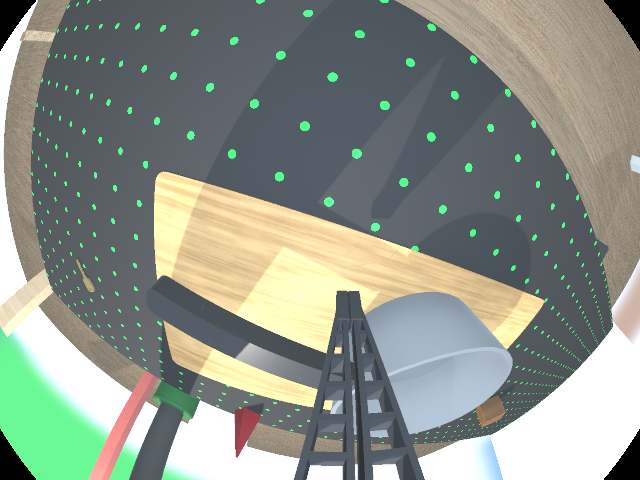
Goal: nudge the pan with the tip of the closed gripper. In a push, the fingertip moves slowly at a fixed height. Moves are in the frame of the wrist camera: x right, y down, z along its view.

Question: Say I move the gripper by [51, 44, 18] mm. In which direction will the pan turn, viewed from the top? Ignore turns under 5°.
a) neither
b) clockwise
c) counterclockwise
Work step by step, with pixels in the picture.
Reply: The push goes from [347, 297] to [414, 348].
In the picture, it goes mostly right.
The center of mass is at [409, 365]. Projected to the push's height, it's at [413, 378].
The push's line passes above the center of mass.
Pushing right, above the center of mass, turns it clockwise.
Answer: b

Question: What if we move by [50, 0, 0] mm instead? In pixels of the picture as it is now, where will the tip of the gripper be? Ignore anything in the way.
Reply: [430, 293]

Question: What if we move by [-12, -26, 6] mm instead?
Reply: [324, 249]

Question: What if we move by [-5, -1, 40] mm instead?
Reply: [334, 282]

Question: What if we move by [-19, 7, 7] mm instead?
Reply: [313, 306]
